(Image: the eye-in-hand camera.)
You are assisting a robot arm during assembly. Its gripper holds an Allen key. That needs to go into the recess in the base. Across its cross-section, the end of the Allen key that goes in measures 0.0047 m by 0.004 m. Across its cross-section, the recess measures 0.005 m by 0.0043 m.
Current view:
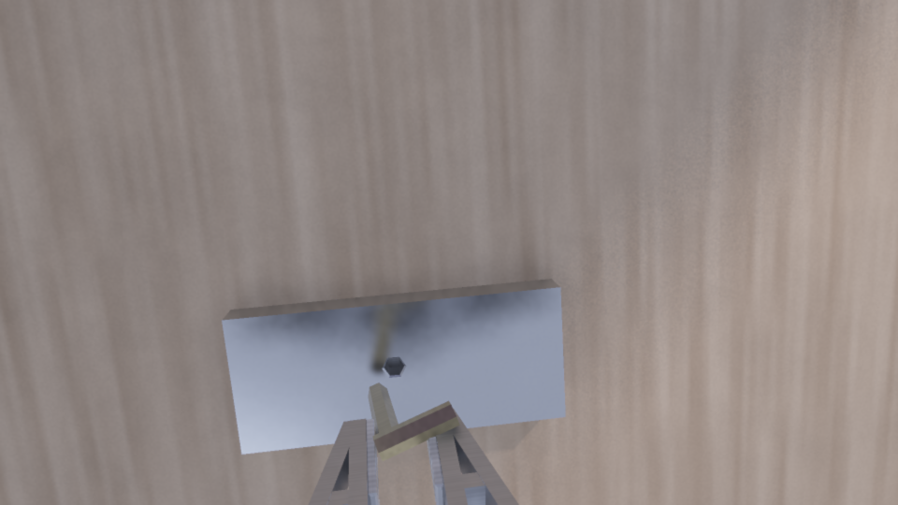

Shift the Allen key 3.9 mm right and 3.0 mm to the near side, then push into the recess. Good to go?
No. Swing the Allen key's rear end 4.2° left and 9.5° to the far side, pivoting on its tip. Roll it 16.9° clockwise, as seen from its rear end. Then make that move, and slide it straight in.
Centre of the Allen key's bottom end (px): (377, 392)
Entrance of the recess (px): (394, 367)
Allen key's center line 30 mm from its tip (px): (387, 433)
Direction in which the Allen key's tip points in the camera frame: [-0.17, -0.02, 0.98]
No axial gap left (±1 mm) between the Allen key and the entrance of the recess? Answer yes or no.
No
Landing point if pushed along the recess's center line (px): (377, 379)
